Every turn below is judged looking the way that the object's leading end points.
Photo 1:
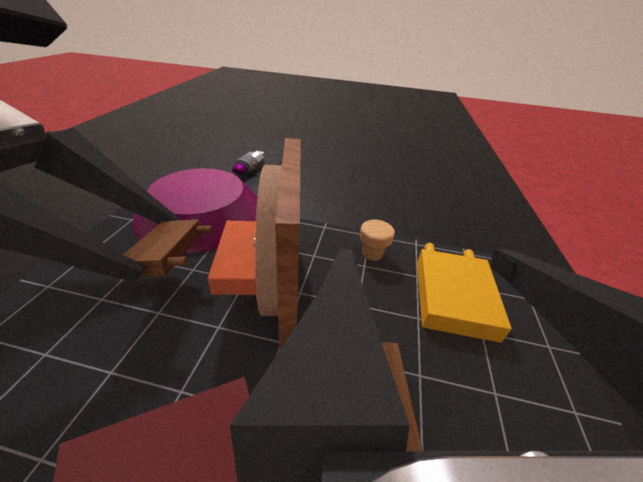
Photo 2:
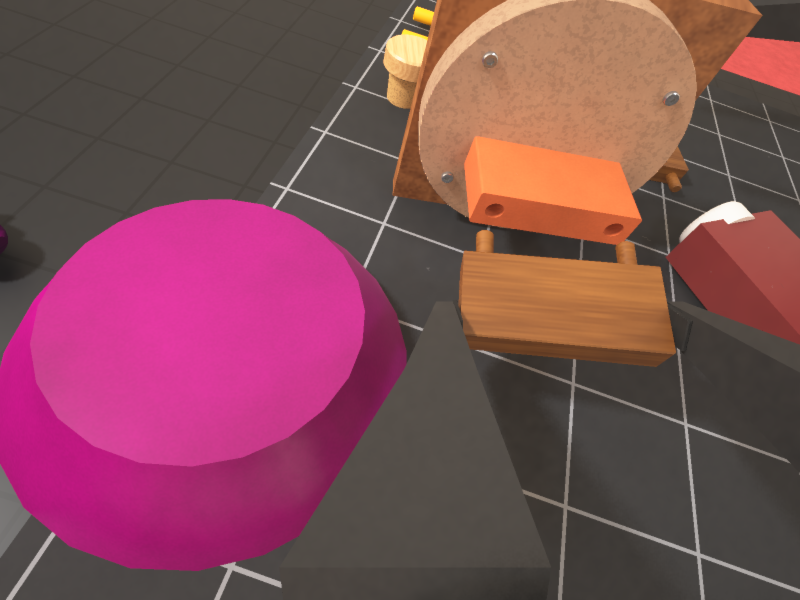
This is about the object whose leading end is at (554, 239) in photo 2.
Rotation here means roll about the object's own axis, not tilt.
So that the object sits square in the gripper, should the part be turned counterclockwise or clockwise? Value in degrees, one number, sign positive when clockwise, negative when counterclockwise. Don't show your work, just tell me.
0
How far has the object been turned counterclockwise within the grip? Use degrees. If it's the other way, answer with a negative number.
0
